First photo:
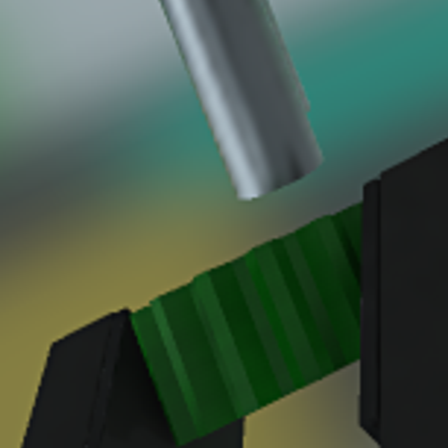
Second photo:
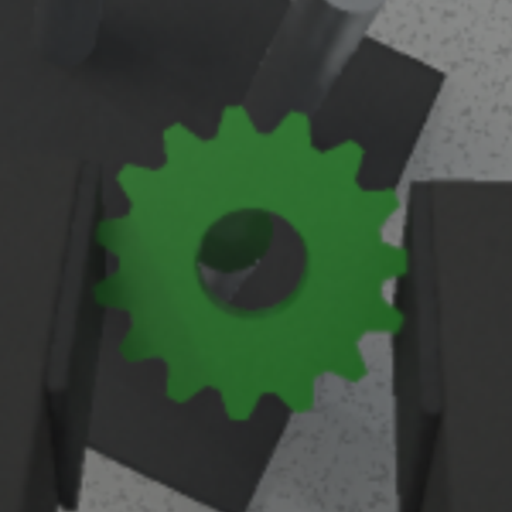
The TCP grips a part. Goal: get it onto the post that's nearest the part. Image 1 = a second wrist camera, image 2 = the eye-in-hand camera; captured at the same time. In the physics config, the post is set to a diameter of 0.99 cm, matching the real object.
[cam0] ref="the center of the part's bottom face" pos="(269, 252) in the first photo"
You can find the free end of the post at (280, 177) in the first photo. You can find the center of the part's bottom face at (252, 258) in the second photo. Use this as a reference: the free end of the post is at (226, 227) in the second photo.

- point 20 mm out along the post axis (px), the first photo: (351, 359)
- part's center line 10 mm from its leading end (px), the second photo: (252, 262)
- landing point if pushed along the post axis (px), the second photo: (243, 270)
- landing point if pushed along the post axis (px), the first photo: (248, 198)
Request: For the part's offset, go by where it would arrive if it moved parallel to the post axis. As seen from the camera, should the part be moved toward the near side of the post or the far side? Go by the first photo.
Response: far
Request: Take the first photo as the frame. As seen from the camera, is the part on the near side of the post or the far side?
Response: near
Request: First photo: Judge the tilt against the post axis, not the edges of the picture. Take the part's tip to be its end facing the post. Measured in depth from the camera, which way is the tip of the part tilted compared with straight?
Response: Away from the camera
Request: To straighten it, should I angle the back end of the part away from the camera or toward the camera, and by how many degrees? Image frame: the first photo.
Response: Away from the camera, 17 degrees
